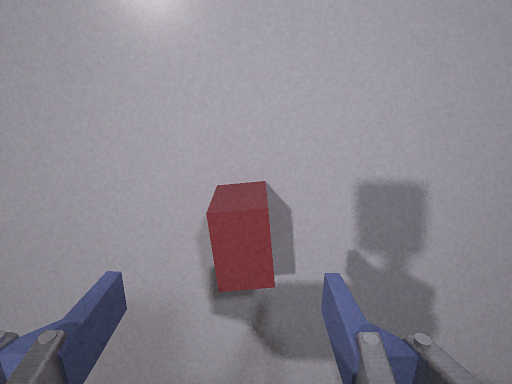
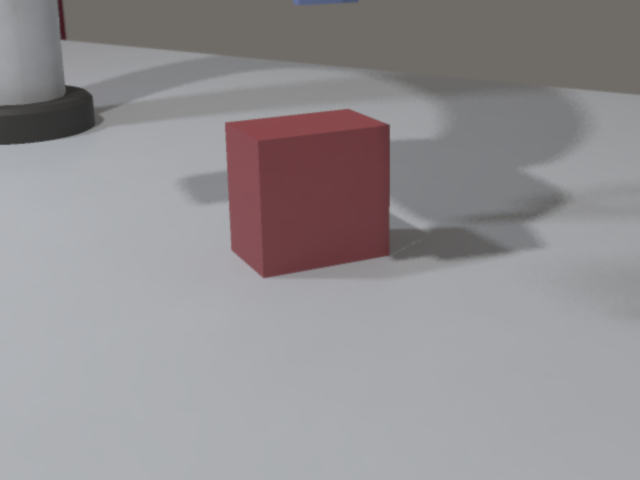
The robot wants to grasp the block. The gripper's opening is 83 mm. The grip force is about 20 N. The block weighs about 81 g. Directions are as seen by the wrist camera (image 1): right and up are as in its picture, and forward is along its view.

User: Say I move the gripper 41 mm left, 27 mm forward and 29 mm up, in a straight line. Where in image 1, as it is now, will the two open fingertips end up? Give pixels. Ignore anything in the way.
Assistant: [67, 216] and [230, 217]

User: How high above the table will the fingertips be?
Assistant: 64 mm

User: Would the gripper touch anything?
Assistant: No
